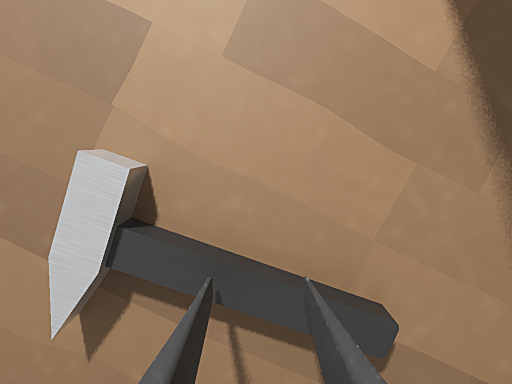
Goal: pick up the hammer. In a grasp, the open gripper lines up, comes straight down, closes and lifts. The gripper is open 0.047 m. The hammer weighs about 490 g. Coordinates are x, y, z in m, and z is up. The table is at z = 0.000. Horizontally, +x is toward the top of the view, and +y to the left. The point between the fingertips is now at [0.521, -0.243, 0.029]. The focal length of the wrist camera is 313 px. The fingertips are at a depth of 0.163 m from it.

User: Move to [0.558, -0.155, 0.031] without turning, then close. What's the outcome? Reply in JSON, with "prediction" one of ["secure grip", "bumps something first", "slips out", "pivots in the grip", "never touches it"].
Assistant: {"prediction": "never touches it"}

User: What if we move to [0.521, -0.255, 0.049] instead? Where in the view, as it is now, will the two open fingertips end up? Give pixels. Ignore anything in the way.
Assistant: [233, 309] and [336, 308]

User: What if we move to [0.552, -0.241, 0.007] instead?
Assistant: [214, 220] and [296, 219]

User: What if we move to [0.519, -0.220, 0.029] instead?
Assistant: [168, 292] and [259, 292]

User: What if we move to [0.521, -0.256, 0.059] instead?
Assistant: [234, 320] and [344, 319]
